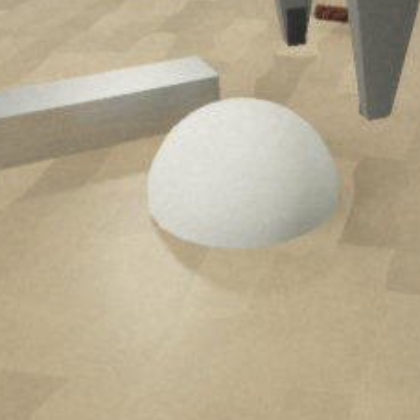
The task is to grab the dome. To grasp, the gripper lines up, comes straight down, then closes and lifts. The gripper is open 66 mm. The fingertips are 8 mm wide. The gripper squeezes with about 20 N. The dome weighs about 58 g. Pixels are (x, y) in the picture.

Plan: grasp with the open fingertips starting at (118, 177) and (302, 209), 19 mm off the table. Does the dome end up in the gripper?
No
